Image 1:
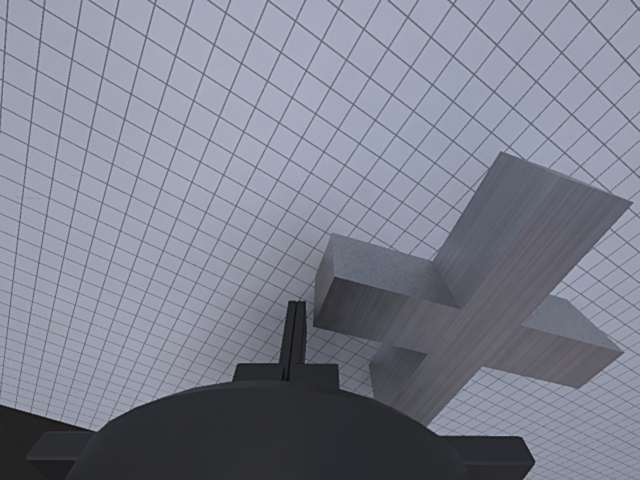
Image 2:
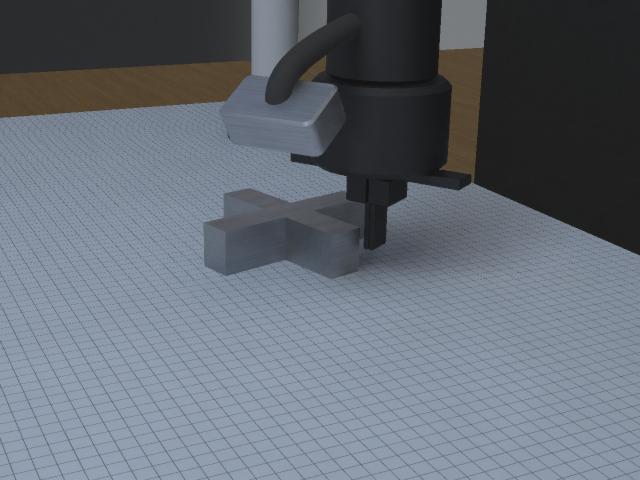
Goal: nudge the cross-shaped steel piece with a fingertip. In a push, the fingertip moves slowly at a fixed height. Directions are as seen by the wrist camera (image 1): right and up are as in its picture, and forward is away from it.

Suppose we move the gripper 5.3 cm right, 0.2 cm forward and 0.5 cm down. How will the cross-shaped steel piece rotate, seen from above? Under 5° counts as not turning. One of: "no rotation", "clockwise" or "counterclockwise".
no rotation

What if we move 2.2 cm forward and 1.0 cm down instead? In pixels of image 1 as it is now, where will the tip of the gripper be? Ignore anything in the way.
(301, 324)

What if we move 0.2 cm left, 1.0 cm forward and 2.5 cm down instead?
(294, 368)
